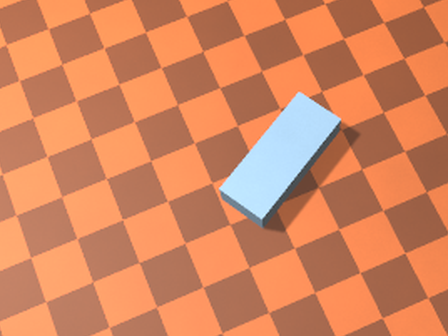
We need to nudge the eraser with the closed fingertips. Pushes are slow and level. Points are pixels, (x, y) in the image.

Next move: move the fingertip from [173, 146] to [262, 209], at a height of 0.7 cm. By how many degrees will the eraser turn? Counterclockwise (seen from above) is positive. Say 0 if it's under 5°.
44
